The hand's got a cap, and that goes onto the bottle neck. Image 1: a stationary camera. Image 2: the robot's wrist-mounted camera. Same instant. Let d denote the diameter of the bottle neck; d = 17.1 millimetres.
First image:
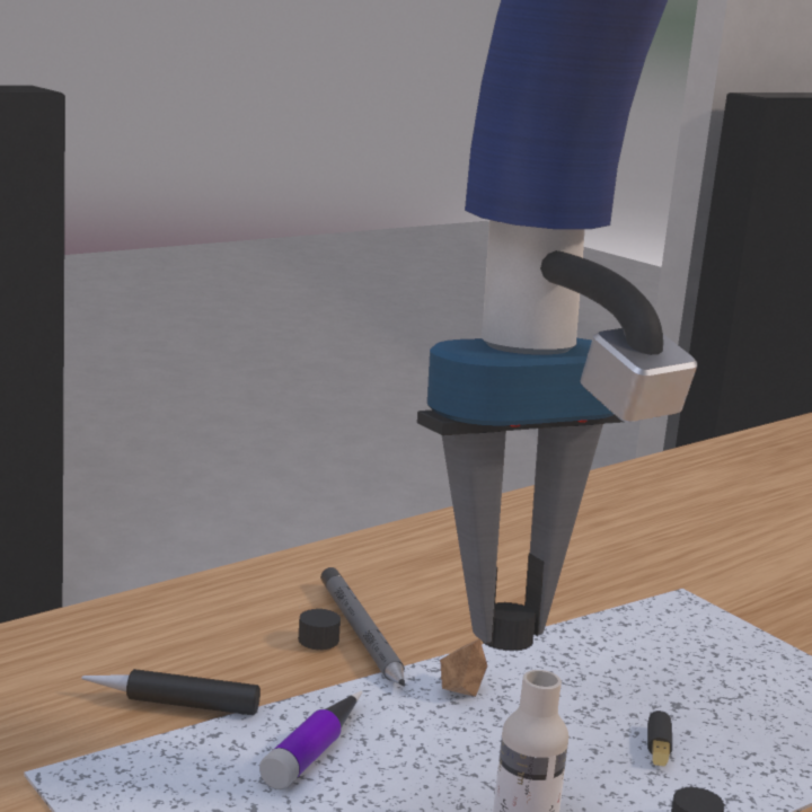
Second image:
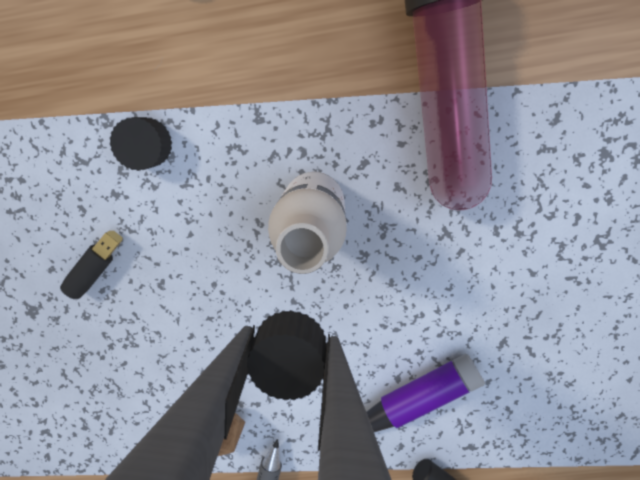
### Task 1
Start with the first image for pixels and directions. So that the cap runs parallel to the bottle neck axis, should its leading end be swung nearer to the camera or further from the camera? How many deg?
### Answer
5 degrees further

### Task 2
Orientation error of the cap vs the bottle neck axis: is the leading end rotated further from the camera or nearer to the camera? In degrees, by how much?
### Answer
5 degrees nearer

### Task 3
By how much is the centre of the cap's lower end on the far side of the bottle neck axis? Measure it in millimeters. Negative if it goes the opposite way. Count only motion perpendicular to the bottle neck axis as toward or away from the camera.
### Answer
26

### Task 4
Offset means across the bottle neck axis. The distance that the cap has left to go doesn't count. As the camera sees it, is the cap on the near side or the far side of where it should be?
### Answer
the far side
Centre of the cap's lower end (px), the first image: (507, 641)
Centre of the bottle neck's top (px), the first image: (542, 678)
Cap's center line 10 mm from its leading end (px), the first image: (508, 620)
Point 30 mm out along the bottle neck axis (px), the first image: (549, 617)
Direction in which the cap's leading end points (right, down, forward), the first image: [-0.05, 0.97, 0.22]
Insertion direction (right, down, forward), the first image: [-0.08, 0.95, 0.30]
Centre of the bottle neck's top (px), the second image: (302, 249)
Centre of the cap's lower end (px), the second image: (291, 341)
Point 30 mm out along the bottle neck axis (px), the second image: (293, 282)
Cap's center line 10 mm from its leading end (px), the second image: (287, 359)
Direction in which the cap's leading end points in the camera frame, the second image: [0.07, -0.35, 0.93]
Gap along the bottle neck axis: 3 mm
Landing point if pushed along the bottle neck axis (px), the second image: (291, 338)
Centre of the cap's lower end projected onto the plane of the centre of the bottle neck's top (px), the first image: (506, 646)

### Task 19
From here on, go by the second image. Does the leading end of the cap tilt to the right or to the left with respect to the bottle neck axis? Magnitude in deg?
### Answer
0 degrees
